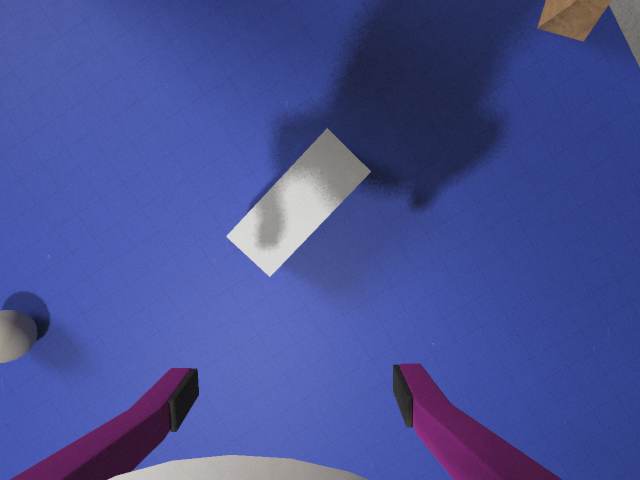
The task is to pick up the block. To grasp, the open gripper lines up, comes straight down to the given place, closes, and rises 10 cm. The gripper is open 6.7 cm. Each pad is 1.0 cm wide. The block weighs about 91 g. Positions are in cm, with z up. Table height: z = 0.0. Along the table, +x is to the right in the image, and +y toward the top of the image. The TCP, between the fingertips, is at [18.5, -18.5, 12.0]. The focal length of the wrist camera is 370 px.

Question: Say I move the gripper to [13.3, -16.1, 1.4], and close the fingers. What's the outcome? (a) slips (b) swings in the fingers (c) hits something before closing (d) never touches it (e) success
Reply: c

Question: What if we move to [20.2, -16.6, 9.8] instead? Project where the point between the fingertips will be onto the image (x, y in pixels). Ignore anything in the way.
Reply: [341, 307]

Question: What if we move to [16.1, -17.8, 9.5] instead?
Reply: [241, 332]
